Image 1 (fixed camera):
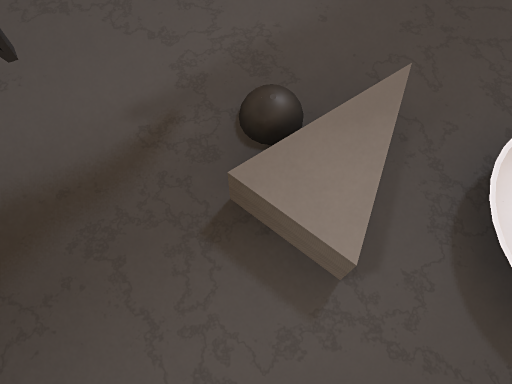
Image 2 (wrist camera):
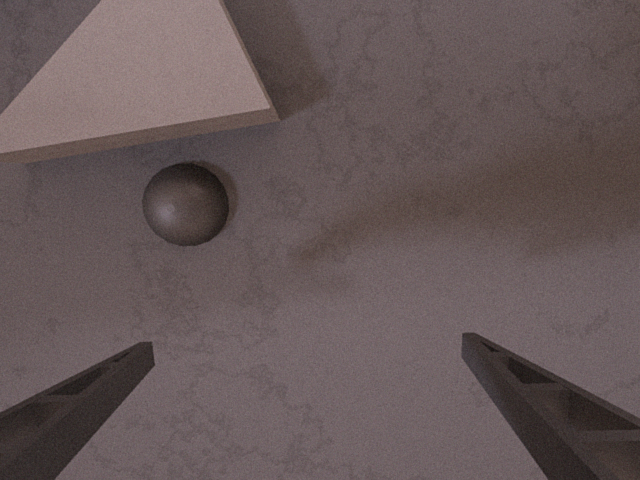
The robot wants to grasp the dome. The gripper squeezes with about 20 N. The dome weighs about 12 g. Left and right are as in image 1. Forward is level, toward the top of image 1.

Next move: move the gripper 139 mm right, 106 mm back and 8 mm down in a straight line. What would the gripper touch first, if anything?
Nothing
